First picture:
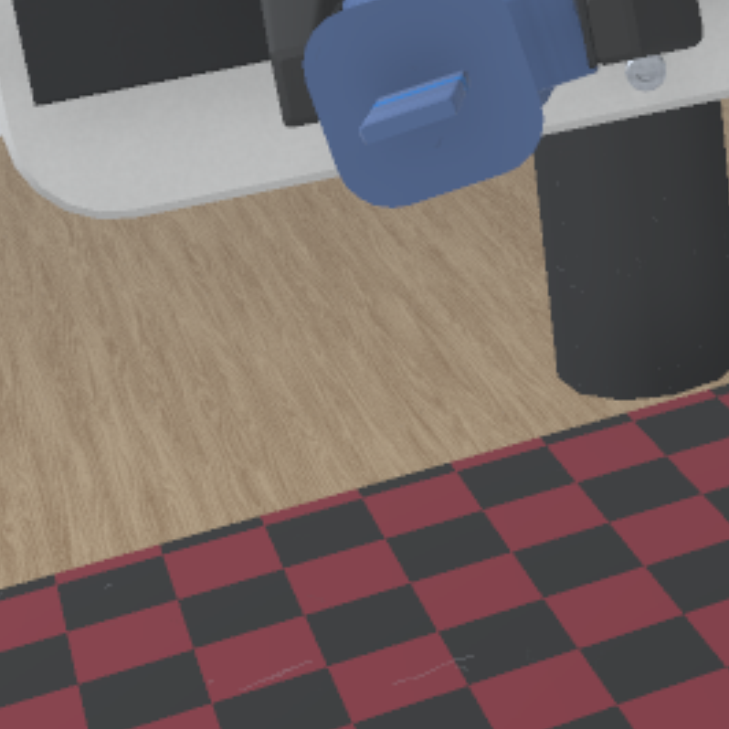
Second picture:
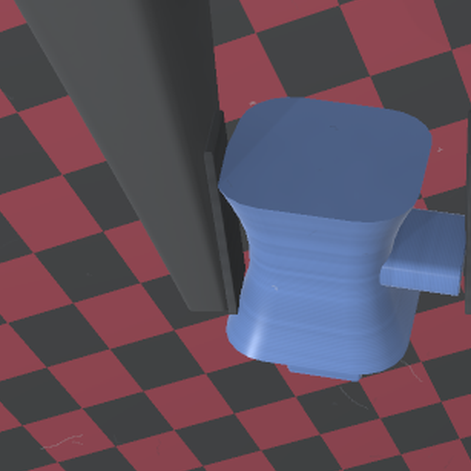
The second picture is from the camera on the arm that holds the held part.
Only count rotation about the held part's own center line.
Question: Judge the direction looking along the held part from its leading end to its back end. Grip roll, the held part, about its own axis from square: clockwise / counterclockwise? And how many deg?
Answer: Counterclockwise, 8°
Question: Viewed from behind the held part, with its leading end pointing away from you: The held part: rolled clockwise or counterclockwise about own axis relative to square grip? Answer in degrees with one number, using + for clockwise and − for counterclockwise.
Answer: 8
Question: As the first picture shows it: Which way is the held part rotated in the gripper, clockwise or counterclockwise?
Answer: Counterclockwise
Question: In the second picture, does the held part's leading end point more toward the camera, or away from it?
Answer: Away
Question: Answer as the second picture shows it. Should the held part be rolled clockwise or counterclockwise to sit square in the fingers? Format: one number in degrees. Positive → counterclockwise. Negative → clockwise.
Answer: 8
